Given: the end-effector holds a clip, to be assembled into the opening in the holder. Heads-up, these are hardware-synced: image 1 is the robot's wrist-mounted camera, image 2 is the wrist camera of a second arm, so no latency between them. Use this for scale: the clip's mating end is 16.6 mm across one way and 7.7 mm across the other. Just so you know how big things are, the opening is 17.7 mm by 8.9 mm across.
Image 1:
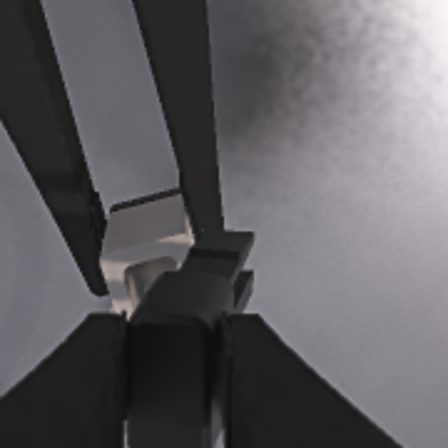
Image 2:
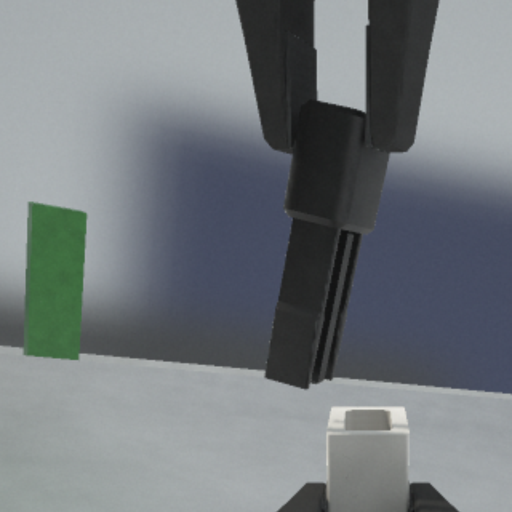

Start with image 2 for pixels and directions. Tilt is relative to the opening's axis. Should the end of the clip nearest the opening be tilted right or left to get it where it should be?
right
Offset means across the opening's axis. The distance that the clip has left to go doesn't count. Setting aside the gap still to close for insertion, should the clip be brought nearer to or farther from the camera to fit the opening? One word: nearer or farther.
farther
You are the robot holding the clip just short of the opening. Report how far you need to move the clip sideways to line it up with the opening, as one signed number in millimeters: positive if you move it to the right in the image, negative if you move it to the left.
+12 mm
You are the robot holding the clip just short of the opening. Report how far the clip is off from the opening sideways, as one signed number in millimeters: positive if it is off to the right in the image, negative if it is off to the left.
-12 mm
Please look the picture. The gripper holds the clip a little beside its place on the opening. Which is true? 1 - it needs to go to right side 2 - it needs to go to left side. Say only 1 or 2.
1
